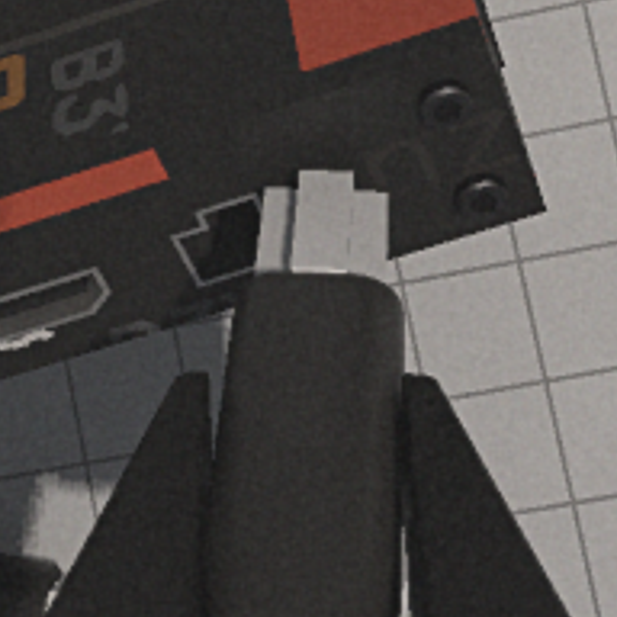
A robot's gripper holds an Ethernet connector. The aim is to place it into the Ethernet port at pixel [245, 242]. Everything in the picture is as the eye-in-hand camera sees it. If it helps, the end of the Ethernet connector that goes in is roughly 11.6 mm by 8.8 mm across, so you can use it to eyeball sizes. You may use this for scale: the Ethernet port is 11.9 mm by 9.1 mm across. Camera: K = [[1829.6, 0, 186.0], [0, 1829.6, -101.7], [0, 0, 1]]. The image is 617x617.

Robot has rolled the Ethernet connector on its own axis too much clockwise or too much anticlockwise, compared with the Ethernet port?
clockwise

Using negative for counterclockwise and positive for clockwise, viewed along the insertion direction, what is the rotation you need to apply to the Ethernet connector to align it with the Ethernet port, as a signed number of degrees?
-18°

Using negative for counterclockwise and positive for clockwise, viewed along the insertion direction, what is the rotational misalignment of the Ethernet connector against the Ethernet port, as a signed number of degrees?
+18°

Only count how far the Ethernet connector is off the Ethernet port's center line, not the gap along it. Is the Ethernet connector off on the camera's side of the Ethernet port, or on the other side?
the camera's side

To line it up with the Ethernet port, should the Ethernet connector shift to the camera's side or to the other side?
the other side

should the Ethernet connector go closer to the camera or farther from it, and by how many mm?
farther from the camera, 5 mm

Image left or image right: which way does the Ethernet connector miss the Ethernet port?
Image right

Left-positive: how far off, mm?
-8 mm

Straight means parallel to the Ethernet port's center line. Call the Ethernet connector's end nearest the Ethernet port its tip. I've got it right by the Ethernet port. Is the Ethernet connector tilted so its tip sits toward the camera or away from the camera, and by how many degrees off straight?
Tip away from the camera, 10°

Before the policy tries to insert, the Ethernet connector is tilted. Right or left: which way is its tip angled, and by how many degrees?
Right, 9 degrees

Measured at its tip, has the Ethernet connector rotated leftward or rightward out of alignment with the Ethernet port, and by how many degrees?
Rightward, 9°

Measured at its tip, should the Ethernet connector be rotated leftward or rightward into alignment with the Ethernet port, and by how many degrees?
Leftward, 9°
